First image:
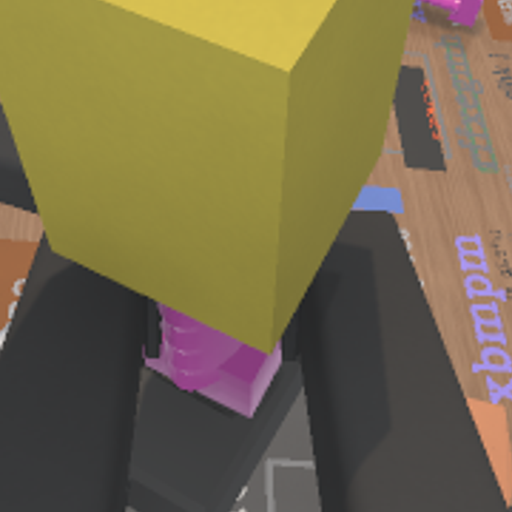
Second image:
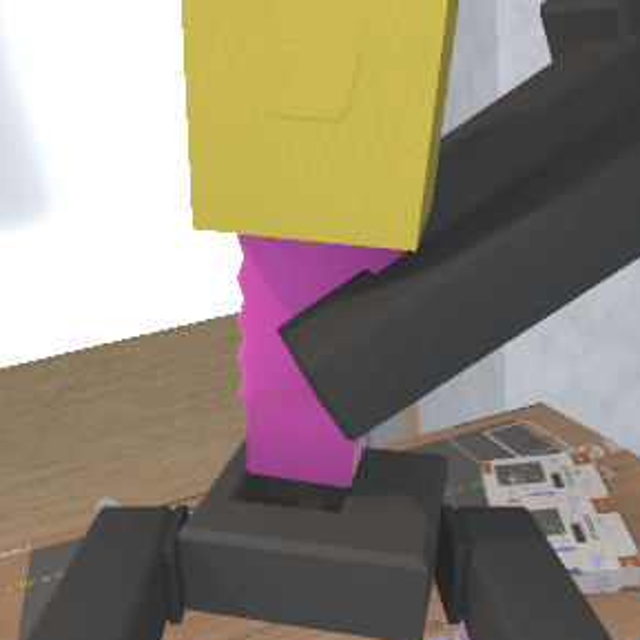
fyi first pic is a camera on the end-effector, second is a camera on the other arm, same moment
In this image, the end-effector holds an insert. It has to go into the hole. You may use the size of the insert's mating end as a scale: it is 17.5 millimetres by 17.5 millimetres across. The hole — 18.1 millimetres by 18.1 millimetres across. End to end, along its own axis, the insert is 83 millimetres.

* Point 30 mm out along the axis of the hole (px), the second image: [293, 302]
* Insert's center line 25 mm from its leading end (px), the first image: [223, 262]
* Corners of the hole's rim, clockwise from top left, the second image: [264, 448], [360, 457], [339, 510], [233, 498]
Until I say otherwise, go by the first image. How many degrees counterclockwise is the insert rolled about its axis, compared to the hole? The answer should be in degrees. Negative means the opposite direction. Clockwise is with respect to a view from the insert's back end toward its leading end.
+2
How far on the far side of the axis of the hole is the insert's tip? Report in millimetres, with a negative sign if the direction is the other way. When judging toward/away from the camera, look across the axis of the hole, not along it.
-2
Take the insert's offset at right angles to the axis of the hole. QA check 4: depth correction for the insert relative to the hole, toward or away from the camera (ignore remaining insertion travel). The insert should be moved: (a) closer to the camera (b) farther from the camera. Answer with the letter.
b
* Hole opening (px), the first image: [209, 337]
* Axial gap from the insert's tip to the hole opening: 2 mm
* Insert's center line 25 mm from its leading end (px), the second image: [316, 315]
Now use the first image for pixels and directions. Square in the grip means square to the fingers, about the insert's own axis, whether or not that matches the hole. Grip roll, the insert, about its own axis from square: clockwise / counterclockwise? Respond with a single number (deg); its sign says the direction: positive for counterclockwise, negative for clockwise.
-28
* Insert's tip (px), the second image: [309, 455]
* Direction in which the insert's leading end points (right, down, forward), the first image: [0.03, 0.53, 0.85]
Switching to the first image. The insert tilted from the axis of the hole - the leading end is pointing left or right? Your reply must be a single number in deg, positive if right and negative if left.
+3
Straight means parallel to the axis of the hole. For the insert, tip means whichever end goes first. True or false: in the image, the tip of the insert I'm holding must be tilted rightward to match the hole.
False
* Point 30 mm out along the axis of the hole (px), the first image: [214, 225]
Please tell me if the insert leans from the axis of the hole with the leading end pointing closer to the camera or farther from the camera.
Farther
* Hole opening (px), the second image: [299, 476]
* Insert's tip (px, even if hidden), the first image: [225, 345]
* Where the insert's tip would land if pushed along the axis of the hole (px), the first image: [225, 352]
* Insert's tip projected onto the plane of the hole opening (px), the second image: [309, 468]
